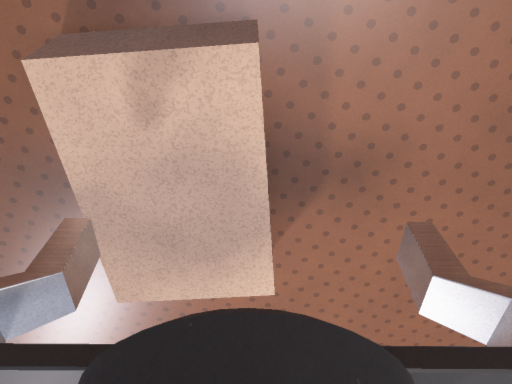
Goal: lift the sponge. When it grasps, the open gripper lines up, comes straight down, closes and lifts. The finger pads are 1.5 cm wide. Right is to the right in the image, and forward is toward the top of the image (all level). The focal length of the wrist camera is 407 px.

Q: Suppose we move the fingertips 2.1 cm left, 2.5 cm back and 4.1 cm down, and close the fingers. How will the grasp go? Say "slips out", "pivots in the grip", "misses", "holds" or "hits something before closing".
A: holds
